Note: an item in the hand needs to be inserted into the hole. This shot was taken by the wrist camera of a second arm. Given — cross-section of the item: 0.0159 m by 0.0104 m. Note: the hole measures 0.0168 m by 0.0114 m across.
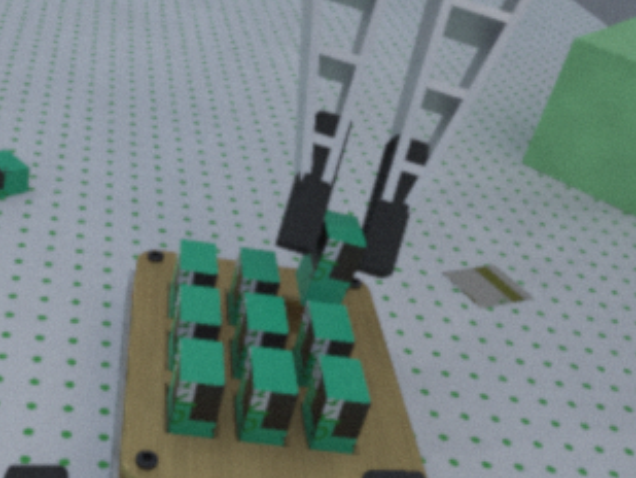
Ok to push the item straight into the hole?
Not yet. Swing the item's back end 5.5° left, pivoting on its bottom. Shift the item 0.5 mm left and 2.3 mm to the far side. Then guide it straight in.
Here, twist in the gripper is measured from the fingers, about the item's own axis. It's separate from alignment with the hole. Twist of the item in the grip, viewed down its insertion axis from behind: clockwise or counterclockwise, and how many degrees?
Counterclockwise 8.0°
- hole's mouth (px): [306, 316]
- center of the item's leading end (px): [315, 293]
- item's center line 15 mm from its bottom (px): [334, 249]
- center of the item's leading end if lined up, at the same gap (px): [314, 288]
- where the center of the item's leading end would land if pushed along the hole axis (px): [307, 320]
